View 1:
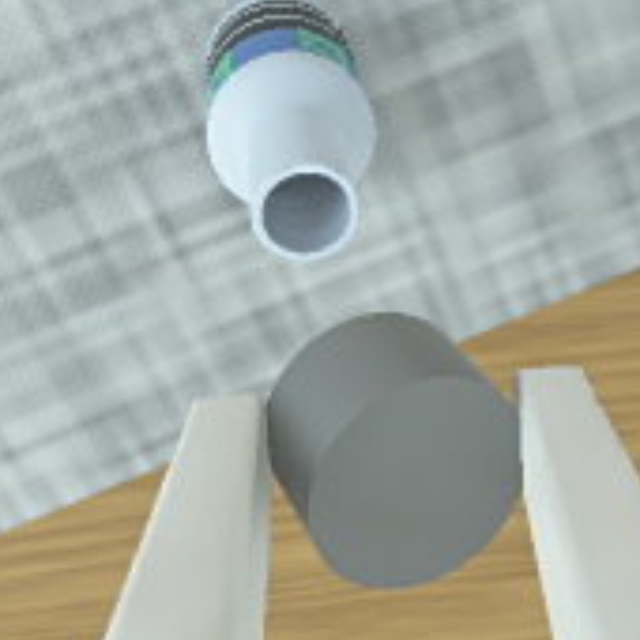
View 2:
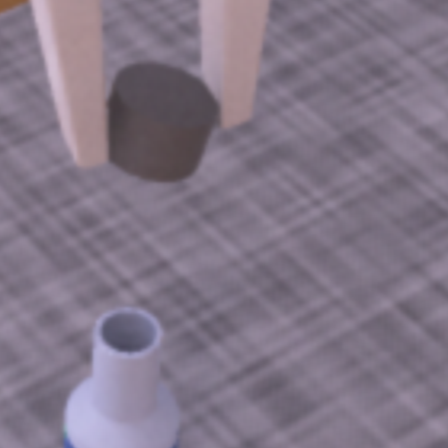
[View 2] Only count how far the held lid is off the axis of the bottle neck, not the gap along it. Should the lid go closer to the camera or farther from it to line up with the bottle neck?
Closer

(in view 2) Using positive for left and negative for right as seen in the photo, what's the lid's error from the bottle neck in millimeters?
-1.0 mm

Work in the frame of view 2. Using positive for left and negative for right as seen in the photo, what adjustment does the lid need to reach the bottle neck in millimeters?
+1.0 mm

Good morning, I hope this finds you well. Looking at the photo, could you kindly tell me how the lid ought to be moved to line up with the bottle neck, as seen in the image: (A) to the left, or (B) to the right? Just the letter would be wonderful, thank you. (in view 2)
A

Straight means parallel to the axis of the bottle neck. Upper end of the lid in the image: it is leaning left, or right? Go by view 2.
right

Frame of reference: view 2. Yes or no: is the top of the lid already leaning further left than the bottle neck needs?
no

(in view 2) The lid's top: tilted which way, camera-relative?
Away from the camera.
